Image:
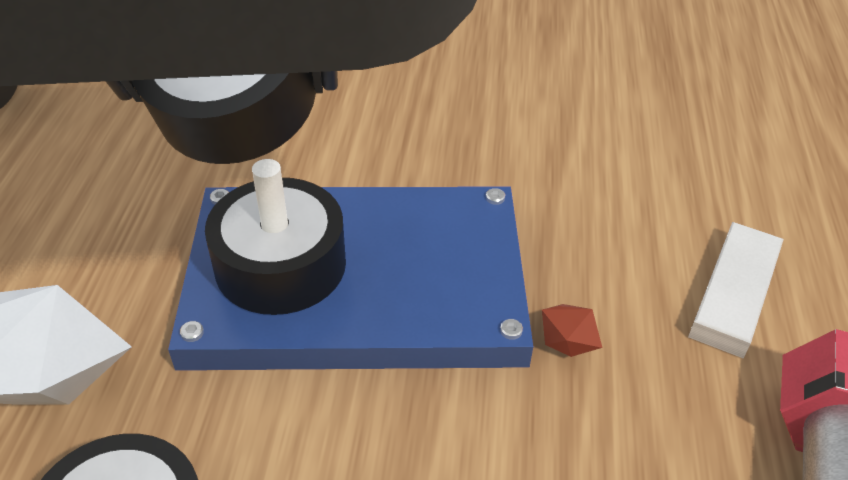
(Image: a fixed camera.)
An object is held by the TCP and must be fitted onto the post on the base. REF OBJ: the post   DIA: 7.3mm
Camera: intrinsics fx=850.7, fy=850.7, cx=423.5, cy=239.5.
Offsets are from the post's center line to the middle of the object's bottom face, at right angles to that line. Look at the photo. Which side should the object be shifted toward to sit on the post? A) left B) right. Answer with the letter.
B

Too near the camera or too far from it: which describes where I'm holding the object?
Too near the camera.

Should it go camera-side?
No.

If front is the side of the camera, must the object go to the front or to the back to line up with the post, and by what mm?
To the back, 3 mm.

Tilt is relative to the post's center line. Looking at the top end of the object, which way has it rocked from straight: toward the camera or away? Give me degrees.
Toward the camera, 13°

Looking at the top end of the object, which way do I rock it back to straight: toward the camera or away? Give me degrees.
Away from the camera, 13°

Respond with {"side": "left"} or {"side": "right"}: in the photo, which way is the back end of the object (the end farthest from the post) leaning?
{"side": "left"}

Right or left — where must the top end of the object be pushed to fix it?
It must be pushed to the right.

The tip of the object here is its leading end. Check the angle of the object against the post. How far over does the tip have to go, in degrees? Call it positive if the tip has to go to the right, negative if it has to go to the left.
-9°
